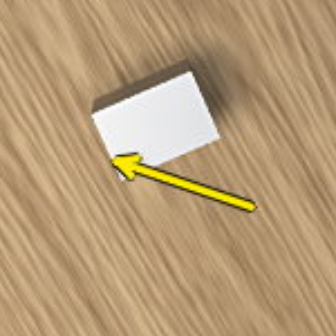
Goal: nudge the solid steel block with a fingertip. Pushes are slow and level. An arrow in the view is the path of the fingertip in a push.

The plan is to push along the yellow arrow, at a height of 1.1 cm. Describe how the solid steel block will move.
It slides, and turns clockwise by about 30° (seen from above).

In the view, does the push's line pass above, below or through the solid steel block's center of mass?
Below it

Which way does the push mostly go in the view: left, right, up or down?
left

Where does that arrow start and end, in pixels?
From (251, 206) to (117, 161)
